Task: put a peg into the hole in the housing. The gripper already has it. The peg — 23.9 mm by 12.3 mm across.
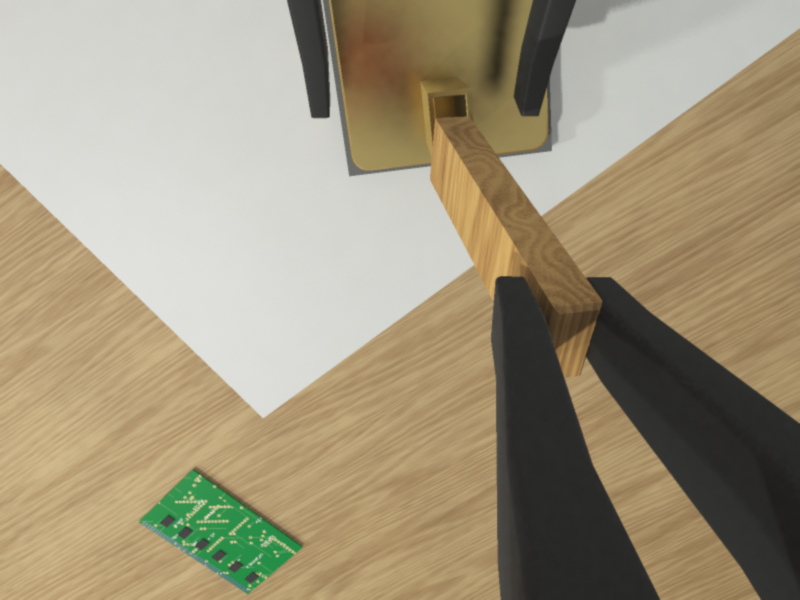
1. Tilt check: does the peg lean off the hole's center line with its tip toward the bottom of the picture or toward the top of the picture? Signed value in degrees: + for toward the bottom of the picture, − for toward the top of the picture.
-16.0
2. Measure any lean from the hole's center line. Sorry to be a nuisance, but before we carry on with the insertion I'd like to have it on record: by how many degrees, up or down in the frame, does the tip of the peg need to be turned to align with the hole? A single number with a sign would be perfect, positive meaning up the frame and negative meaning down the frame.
-16.0°
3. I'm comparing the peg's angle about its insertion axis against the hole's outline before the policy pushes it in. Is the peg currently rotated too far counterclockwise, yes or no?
No.
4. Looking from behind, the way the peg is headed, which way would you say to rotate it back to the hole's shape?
Counterclockwise.
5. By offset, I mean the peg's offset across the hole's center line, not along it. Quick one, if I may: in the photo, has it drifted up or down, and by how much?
Down, 2.2 mm
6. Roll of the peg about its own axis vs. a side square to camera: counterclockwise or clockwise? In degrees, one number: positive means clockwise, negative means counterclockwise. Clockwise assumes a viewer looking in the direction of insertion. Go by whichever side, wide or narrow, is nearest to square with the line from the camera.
33.6
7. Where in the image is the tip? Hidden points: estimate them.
(448, 147)
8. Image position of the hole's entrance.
(452, 127)
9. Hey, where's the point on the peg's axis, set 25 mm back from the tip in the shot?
(468, 181)
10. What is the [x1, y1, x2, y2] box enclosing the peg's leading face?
[432, 118, 464, 175]
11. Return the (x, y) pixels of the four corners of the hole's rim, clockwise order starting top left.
(433, 98), (465, 94), (470, 155), (439, 159)
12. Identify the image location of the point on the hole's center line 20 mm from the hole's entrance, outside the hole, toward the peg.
(457, 135)
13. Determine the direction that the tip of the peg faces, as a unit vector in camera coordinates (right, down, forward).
[-0.21, -0.62, 0.76]
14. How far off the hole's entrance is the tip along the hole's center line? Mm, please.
Unclear when looking along the axis: about 11 to 40 mm. A look from the side would help.
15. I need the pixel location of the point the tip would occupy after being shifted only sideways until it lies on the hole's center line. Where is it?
(461, 141)
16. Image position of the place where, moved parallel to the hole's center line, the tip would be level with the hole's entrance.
(440, 133)
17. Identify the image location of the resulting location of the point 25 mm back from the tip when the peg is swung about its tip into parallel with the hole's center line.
(454, 161)
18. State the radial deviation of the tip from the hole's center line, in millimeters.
5.1 mm
